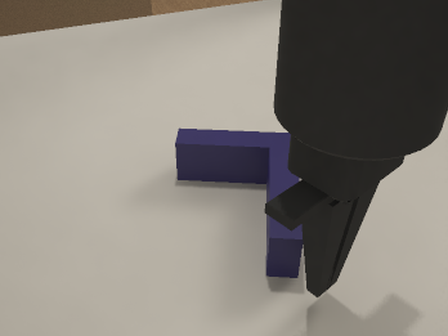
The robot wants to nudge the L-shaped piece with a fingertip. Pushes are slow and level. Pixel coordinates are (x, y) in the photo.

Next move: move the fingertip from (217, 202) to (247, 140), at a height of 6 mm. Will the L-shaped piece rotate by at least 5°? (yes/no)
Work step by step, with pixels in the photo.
In the photo, it goes mostly up.
The center of mass is at (258, 181). Projected to the push's height, it's at (257, 193).
The push's line passes left of the center of mass.
Pushing up, left of the center of mass, turns it clockwise.
Answer: yes
